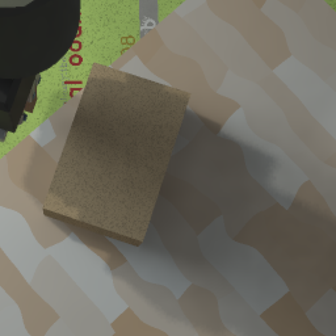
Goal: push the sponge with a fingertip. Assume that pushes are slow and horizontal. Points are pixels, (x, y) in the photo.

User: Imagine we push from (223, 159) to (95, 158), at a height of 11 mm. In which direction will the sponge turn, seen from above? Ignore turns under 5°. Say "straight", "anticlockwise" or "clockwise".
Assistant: straight
